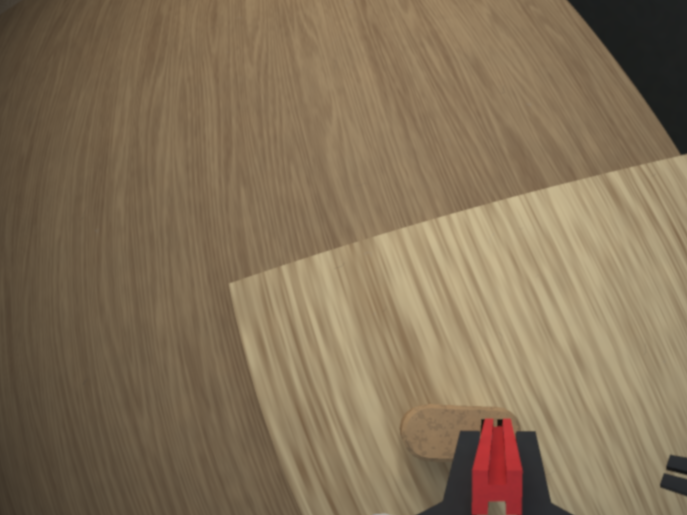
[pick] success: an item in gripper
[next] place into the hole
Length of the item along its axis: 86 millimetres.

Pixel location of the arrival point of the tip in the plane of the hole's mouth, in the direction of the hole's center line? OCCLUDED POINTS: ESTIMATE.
[493, 430]
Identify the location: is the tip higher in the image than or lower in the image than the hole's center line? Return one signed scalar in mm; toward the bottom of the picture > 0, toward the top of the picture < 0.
-0.7
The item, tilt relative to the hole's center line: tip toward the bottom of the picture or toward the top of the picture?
up
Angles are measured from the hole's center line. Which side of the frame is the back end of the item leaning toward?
Left
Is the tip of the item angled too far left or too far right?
Too far right
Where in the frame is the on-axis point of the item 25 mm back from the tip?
[497, 442]
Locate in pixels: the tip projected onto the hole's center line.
[497, 432]
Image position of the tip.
[497, 430]
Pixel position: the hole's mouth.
[493, 431]
